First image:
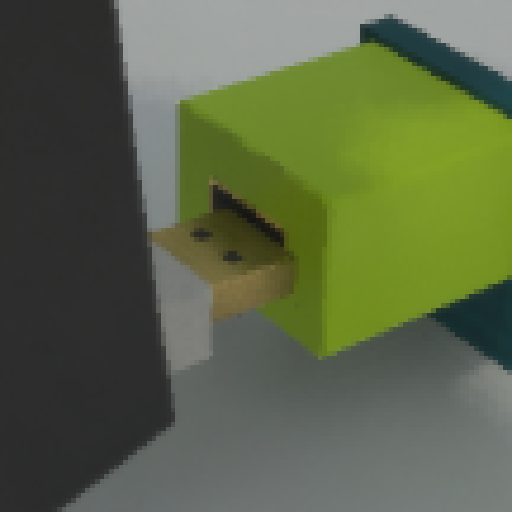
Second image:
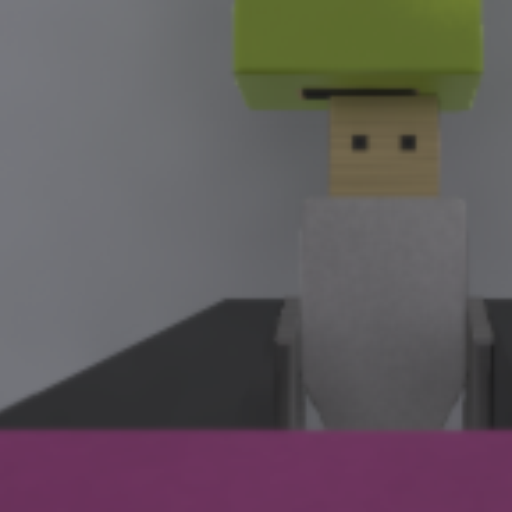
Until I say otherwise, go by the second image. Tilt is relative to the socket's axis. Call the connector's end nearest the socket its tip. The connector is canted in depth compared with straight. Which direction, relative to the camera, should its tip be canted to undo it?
Toward the camera
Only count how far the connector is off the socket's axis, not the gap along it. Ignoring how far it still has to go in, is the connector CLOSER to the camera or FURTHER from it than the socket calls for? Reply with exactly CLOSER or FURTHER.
FURTHER
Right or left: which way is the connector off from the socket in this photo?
It's off to the right.
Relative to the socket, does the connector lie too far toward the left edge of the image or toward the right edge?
It lies too far toward the right edge.
